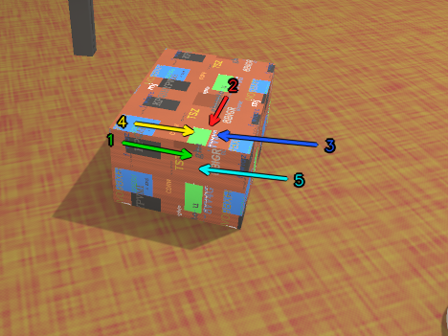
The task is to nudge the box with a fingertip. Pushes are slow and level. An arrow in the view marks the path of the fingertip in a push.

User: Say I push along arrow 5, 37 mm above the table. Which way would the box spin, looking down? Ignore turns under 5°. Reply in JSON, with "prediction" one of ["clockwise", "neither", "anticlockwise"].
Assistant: {"prediction": "clockwise"}
